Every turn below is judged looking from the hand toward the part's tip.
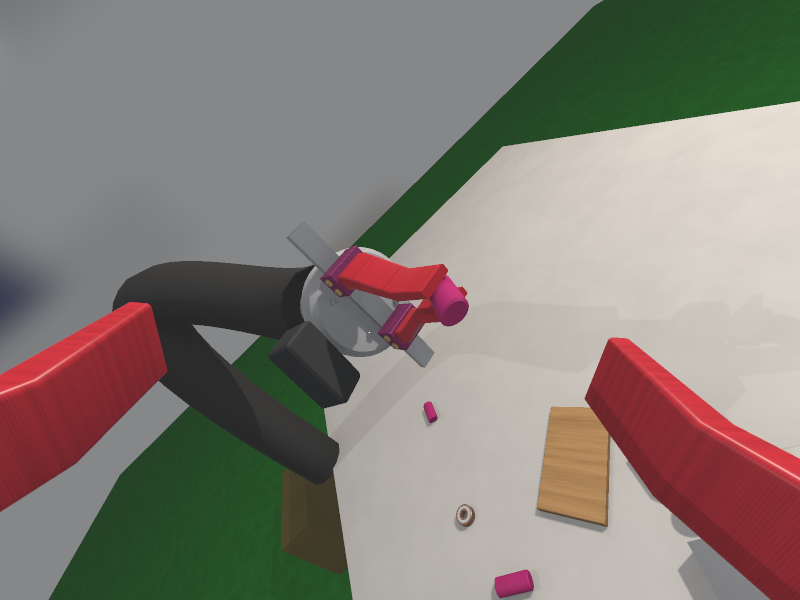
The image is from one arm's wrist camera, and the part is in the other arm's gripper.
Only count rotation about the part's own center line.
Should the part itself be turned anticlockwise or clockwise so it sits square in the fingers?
anticlockwise

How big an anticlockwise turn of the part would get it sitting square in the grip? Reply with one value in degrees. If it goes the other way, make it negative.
+11
